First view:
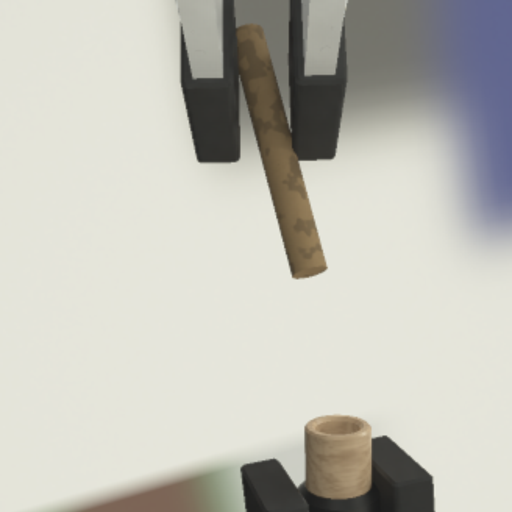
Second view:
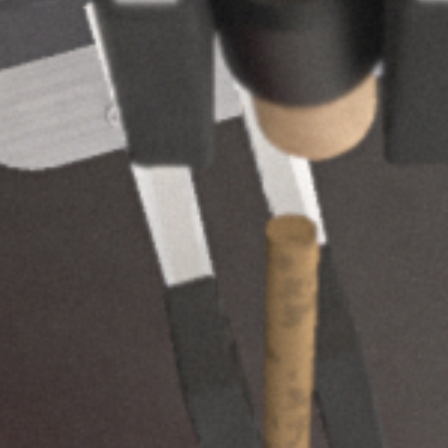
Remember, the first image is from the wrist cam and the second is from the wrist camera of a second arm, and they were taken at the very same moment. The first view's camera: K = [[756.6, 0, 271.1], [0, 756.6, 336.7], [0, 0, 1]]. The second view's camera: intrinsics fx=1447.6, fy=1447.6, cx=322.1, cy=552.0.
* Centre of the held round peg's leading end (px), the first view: [309, 272]
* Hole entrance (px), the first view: [337, 425]
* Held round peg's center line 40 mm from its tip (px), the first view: [248, 43]
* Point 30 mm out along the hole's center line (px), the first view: [336, 243]
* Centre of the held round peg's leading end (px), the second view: [292, 229]
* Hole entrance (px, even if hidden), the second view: [314, 106]
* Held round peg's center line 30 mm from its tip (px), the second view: [286, 423]
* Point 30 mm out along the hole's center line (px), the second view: [336, 247]
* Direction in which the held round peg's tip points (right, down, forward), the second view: [0.04, -0.63, -0.78]
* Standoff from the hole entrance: 25.7 mm
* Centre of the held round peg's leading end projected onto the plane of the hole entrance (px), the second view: [265, 105]
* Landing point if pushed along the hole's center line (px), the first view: [312, 428]
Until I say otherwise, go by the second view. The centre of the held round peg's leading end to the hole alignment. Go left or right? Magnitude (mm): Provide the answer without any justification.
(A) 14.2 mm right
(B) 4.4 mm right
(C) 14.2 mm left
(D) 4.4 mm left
B
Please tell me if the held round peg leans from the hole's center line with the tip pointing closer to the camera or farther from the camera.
Farther
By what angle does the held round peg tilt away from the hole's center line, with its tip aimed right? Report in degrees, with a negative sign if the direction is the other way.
10
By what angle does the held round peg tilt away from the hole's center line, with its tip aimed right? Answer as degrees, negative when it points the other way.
10
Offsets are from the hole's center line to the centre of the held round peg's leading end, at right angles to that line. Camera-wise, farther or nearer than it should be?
Farther
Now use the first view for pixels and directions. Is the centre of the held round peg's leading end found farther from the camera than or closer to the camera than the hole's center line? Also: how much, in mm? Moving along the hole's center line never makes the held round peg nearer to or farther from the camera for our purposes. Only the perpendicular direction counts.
Closer, 1.6 mm
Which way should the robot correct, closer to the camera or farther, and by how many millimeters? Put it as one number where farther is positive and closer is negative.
+1.6 mm
